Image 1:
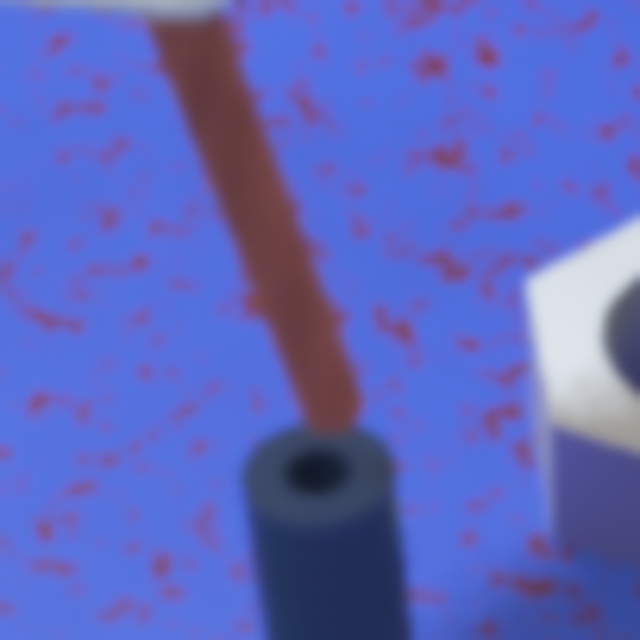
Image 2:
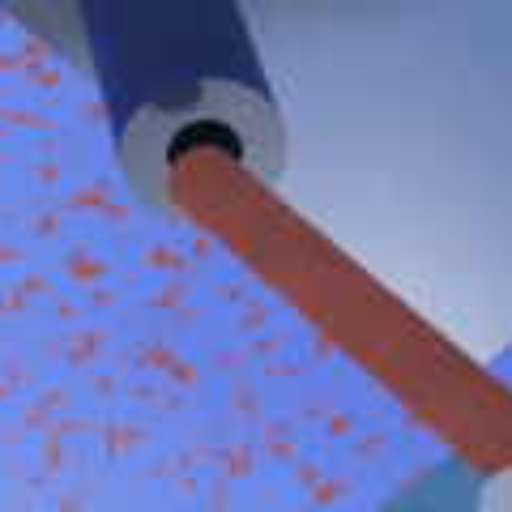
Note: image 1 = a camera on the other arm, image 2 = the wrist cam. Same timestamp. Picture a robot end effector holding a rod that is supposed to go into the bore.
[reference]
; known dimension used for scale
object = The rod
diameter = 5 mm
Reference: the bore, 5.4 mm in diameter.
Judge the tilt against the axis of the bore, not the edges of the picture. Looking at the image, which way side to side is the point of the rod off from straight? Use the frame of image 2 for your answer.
Left
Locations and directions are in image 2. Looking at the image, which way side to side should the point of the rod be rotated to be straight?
Right
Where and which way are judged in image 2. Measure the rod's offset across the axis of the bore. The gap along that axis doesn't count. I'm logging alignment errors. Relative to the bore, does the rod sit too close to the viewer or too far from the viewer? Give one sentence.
It sits too close to the viewer.
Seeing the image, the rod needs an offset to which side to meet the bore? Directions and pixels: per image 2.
The right
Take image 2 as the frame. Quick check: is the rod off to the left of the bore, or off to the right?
It's off to the left.
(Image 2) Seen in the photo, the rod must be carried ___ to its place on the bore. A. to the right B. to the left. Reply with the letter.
A
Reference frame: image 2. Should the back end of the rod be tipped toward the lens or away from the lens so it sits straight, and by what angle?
Toward the lens, 3°
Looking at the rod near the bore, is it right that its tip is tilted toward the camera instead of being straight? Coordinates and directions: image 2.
Yes
